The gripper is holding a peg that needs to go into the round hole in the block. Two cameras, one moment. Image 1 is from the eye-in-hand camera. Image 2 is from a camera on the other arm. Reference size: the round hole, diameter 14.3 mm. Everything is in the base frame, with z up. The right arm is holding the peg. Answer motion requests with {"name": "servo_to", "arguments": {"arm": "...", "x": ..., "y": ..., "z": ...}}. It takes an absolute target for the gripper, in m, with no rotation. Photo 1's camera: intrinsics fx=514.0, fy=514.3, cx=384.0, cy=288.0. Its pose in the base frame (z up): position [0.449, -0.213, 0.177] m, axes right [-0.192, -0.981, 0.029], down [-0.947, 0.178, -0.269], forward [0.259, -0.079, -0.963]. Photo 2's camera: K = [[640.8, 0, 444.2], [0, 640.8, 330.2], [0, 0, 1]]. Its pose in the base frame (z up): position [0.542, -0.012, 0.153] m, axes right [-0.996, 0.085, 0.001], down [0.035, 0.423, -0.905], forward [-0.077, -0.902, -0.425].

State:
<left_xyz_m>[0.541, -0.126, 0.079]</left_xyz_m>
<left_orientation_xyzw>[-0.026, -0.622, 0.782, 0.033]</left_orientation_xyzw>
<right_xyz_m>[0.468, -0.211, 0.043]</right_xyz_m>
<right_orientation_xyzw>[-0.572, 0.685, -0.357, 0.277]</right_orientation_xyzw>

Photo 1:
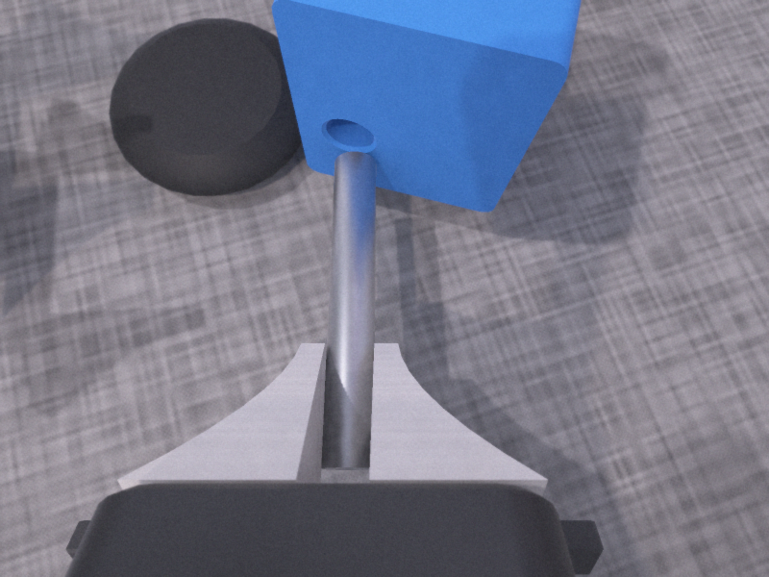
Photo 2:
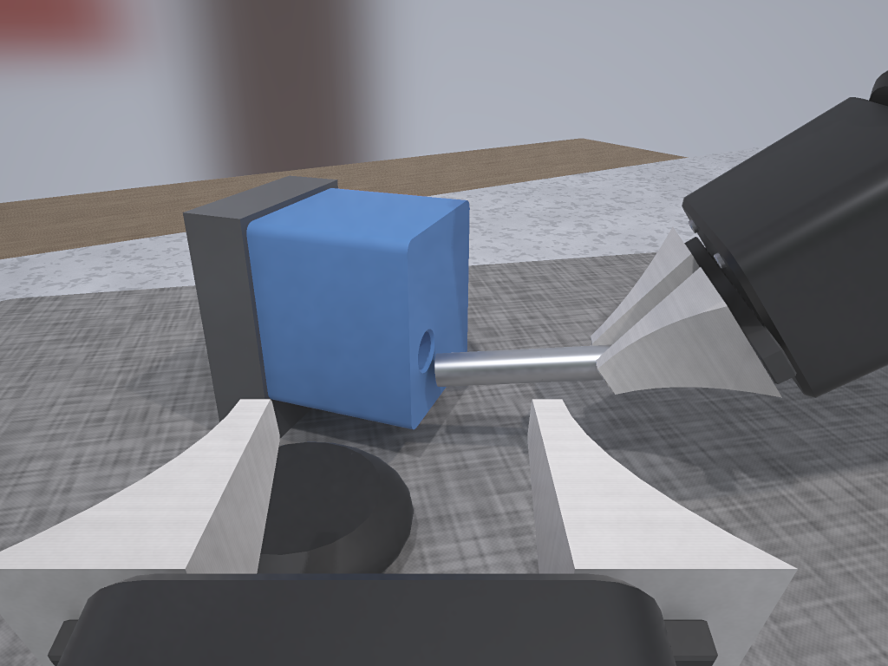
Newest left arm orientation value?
[-0.026, -0.622, 0.782, 0.033]
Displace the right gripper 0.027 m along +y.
{"name": "servo_to", "arguments": {"arm": "right", "x": 0.468, "y": -0.184, "z": 0.043}}
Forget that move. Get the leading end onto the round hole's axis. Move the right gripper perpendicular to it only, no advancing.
{"name": "servo_to", "arguments": {"arm": "right", "x": 0.469, "y": -0.209, "z": 0.052}}
